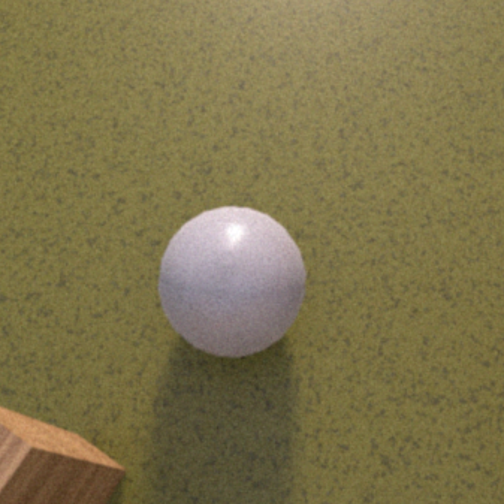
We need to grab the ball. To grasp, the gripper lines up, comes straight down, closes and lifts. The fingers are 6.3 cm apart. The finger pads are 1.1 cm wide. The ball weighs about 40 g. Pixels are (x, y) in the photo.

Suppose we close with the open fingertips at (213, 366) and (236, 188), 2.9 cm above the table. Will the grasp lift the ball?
Yes
